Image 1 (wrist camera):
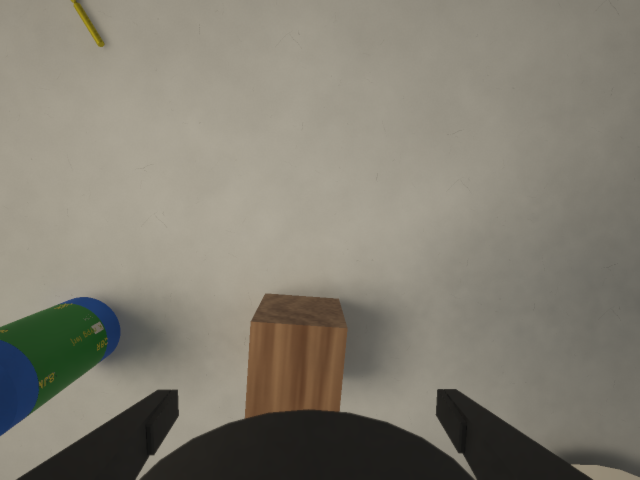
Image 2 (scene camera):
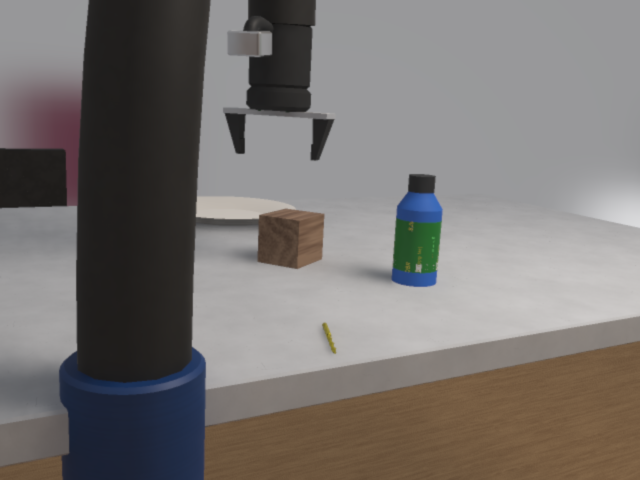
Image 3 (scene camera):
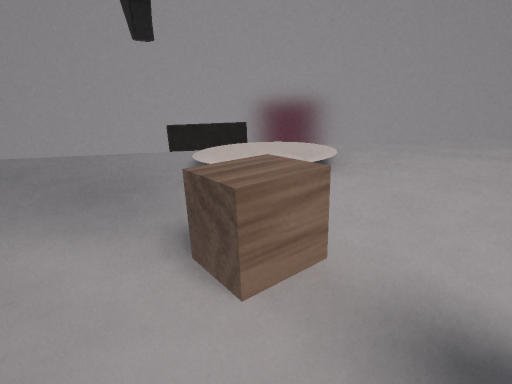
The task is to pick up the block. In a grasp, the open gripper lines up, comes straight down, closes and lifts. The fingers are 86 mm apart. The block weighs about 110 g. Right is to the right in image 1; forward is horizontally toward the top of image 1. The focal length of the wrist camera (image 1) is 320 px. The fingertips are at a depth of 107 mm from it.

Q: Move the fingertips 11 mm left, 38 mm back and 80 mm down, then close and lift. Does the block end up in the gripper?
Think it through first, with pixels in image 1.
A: Open fingertips: [218, 380] and [363, 380]
Their height above the table: 43 mm
Way in: clear.
The fingers overlap it by 12 mm from their tips.
Width at the pads: 53 mm
Once gripped, the pads press on it head-on.
Weight: about 110 g
Center of mass: [297, 354], 8 mm horizontally from the middle of where it's gripped
The pads can hold that.
Answer: Yes.

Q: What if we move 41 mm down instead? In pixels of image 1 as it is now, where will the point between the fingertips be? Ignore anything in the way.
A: [309, 347]

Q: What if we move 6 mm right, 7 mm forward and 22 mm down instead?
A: [323, 352]
